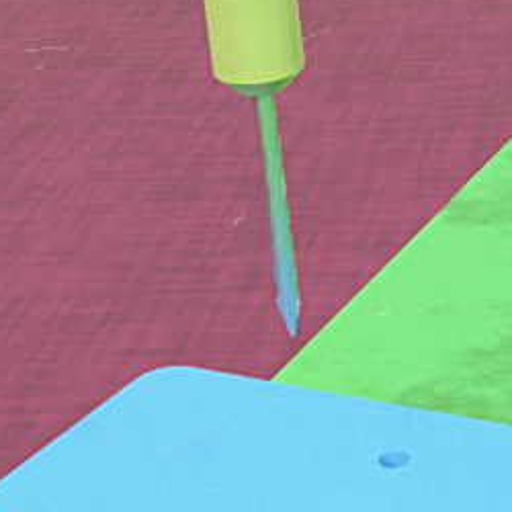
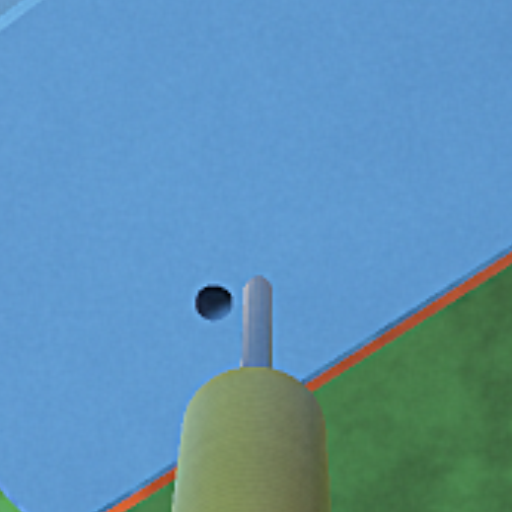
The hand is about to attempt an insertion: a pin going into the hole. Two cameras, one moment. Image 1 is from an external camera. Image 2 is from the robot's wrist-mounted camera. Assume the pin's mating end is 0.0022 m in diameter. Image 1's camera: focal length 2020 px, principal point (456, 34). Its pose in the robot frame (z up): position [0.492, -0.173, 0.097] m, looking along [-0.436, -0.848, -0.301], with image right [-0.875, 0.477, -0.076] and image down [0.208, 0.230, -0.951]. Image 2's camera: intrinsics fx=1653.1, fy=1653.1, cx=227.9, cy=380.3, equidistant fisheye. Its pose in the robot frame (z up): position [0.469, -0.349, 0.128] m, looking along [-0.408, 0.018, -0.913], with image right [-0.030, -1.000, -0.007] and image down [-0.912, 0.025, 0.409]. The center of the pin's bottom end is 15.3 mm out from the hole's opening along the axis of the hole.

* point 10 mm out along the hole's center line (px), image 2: (212, 347)
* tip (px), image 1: (292, 334)
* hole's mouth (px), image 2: (213, 302)
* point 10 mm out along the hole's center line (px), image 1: (385, 373)
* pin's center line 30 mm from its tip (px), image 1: (258, 59)

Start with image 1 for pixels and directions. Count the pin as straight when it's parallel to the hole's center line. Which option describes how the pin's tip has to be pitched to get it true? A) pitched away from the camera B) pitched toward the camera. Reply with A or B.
B
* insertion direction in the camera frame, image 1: [0.08, 0.95, 0.30]
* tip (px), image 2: (258, 276)
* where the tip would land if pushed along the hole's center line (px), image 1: (307, 467)
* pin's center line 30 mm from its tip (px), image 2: (253, 438)
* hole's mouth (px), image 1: (393, 459)
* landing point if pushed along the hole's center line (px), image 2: (257, 214)

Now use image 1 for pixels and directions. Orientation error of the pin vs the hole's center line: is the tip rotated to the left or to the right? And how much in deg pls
right, 1°
